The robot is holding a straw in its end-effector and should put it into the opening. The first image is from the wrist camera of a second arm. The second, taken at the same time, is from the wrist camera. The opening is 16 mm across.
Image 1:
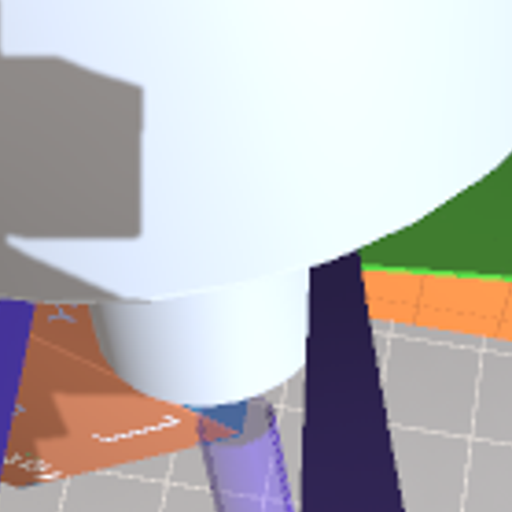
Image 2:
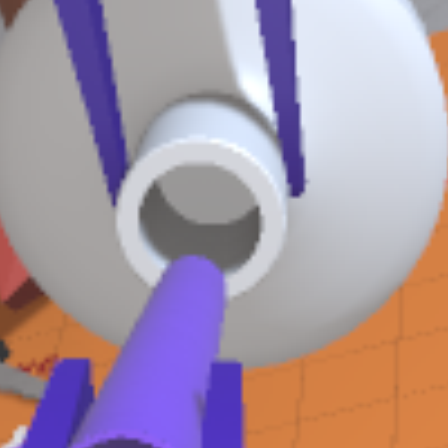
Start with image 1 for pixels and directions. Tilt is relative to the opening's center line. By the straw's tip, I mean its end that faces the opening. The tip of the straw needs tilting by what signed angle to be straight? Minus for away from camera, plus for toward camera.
+11°

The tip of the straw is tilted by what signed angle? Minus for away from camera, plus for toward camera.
-11°

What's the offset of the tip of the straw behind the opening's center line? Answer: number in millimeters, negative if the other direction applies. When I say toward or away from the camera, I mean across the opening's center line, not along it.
2.9
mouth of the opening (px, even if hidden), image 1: (213, 311)
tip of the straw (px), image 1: (235, 419)
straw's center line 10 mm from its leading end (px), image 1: (249, 486)
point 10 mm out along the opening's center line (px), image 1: (224, 376)
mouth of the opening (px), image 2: (200, 223)
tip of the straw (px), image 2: (192, 290)
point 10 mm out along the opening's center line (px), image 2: (195, 243)
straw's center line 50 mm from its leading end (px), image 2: (176, 340)
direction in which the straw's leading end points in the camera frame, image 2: [-0.05, -0.19, 0.98]
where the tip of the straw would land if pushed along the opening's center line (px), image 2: (202, 244)
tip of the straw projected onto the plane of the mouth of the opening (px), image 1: (213, 288)
